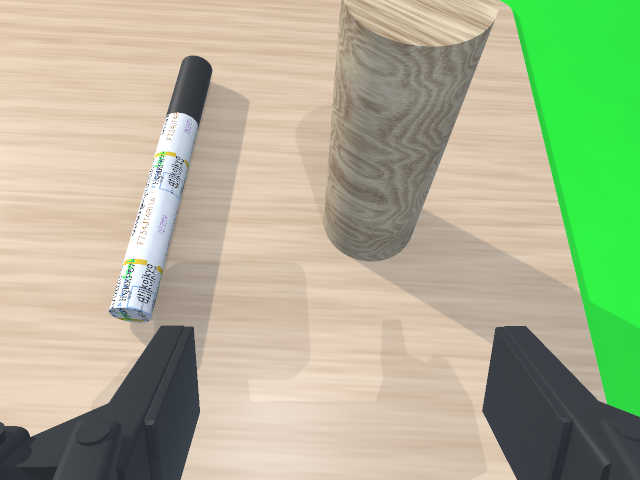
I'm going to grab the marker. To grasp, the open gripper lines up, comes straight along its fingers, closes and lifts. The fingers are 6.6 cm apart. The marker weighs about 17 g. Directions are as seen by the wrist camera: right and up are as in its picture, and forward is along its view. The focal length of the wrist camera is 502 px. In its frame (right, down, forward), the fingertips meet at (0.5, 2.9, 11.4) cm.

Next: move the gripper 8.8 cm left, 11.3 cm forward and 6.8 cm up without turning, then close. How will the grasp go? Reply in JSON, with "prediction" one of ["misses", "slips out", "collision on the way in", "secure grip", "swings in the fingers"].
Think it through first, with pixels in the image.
Open fingertips: (63, 153) and (211, 155)
Their height above the table: 1.5 cm
Way in: clear.
The fingers overlap it by 1.4 cm from their tips.
Width at the pads: 1.5 cm
Once gripped, the pads press on it about 10° from head-on.
Weight: about 17 g
Center of mass: (168, 172)
The pads can hold that.
Answer: {"prediction": "secure grip"}
